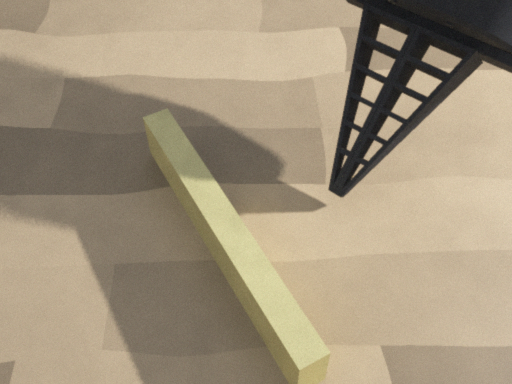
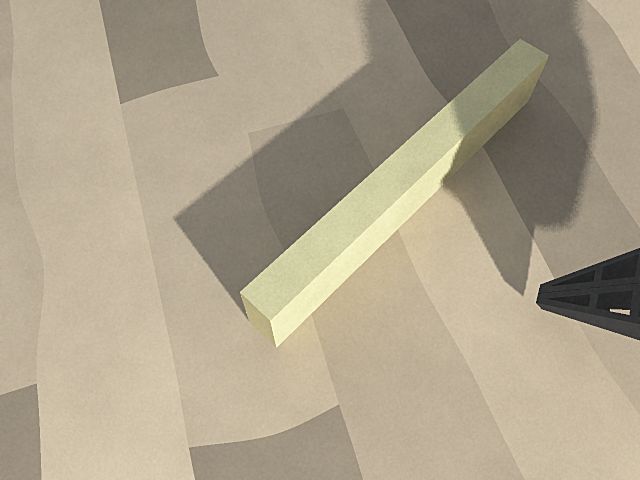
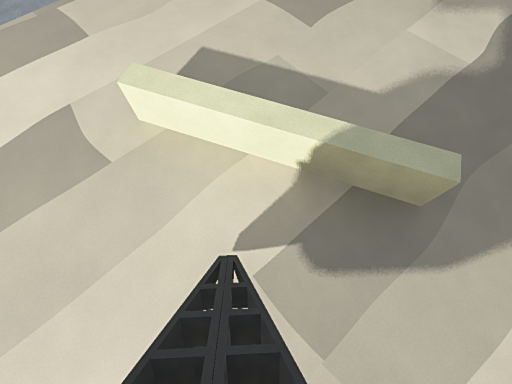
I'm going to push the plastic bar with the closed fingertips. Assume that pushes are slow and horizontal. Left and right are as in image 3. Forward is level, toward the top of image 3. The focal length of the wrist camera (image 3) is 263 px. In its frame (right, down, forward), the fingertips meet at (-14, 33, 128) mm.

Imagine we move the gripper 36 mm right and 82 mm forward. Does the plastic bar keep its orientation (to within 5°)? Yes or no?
No
